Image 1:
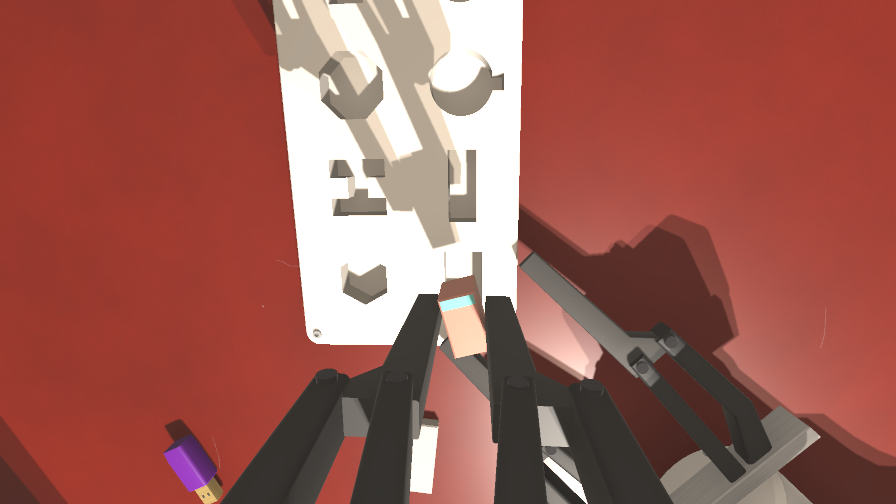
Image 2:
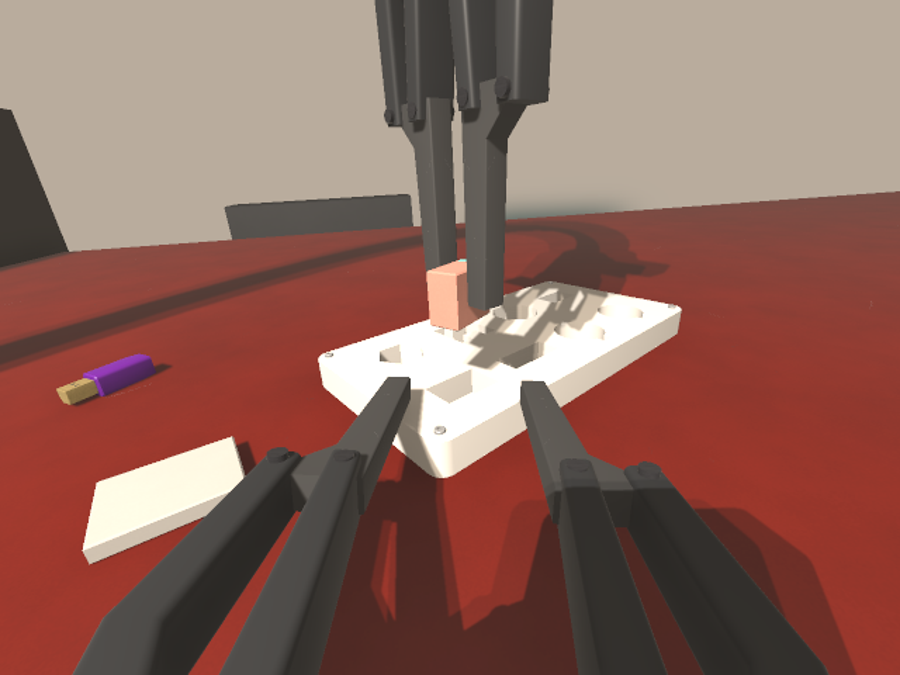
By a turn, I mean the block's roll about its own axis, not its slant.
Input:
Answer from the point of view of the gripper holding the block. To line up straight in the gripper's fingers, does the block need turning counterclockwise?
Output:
no
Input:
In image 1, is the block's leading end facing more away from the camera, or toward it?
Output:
away
